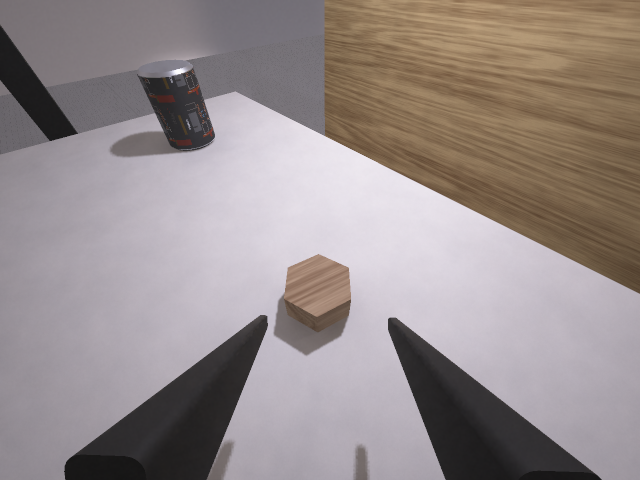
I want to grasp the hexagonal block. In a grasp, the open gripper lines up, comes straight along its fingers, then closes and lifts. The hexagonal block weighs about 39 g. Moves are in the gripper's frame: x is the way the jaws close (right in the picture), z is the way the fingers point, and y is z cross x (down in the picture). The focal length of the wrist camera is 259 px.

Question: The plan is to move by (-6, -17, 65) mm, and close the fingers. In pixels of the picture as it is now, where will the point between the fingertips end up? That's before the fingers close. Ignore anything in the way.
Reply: (320, 267)

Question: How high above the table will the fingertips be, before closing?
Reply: 36 mm

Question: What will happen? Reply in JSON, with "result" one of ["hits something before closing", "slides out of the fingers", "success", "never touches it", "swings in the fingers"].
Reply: {"result": "never touches it"}

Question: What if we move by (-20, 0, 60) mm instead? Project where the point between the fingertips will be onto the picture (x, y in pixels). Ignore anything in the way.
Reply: (303, 289)

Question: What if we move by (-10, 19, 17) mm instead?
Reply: (312, 339)

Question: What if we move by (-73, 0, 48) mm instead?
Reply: (231, 293)

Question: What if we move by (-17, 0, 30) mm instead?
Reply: (302, 303)

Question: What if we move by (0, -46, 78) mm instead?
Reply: (328, 230)

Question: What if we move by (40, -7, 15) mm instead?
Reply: (391, 301)

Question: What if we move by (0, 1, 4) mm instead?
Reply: (327, 320)
